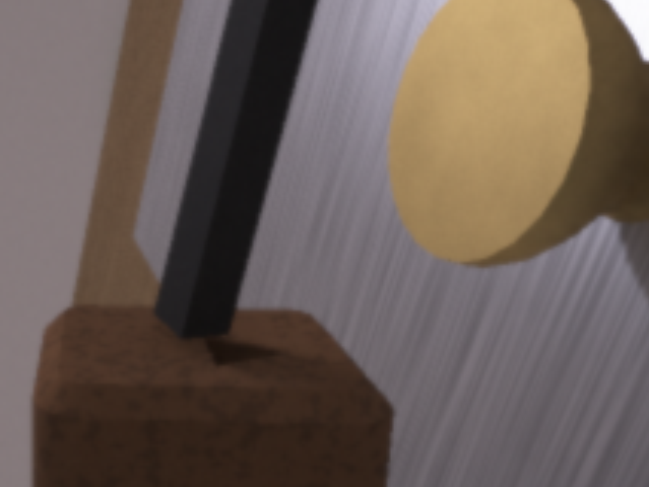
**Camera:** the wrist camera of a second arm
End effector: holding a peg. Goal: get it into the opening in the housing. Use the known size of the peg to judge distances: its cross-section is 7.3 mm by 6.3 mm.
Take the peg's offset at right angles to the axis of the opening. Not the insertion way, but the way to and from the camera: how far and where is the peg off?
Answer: 2.1 mm too far from the camera
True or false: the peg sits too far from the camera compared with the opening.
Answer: True
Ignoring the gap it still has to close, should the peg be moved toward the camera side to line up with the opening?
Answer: Yes
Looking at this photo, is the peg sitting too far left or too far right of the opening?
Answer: It's sitting too far left.
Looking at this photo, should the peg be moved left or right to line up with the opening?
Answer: It should be moved right.
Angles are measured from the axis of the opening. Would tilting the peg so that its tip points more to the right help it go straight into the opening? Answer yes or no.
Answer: yes
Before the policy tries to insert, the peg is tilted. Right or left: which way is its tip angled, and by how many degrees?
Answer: Left, 11 degrees
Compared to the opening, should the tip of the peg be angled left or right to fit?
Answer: Right.
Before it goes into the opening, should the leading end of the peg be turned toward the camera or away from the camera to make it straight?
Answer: away
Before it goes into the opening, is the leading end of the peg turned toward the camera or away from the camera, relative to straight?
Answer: toward
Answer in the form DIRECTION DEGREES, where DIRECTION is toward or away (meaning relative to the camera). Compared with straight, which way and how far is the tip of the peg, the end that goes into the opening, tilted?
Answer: toward 3
